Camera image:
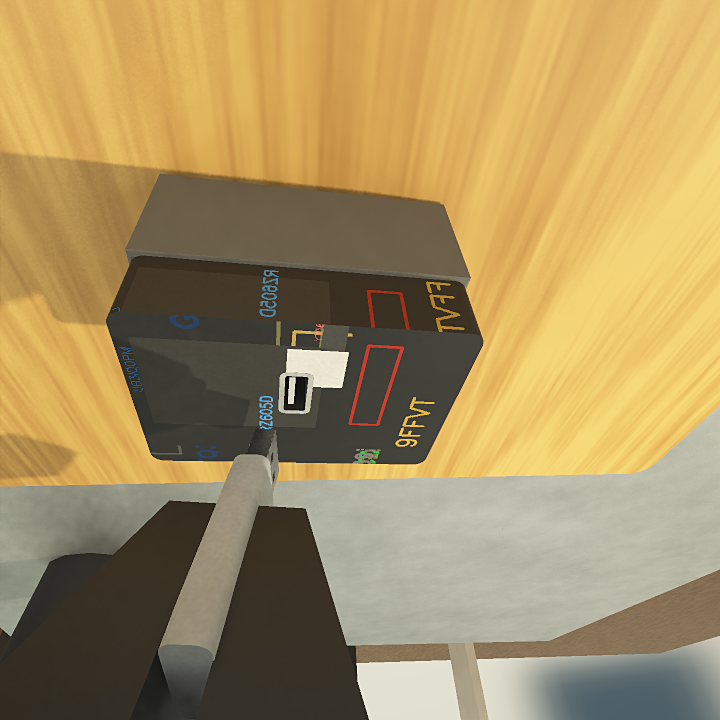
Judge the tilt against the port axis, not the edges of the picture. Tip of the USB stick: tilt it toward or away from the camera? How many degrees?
Toward, 19°
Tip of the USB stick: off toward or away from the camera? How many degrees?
Away, 19°
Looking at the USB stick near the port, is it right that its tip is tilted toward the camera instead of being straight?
No
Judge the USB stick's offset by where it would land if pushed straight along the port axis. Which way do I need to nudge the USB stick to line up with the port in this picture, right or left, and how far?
Right, 5.5 mm
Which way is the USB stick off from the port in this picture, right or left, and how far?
Left, 5.5 mm
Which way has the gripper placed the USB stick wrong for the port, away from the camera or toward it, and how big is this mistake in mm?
Away from the camera, 8.6 mm.
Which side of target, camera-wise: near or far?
Far.
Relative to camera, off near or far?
Far
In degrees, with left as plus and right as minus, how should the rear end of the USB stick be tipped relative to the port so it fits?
-8°
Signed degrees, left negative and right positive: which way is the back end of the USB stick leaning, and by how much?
-8°
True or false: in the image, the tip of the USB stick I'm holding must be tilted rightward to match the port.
False
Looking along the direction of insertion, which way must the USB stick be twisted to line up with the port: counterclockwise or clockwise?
clockwise
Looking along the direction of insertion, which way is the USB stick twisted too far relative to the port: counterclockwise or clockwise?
counterclockwise
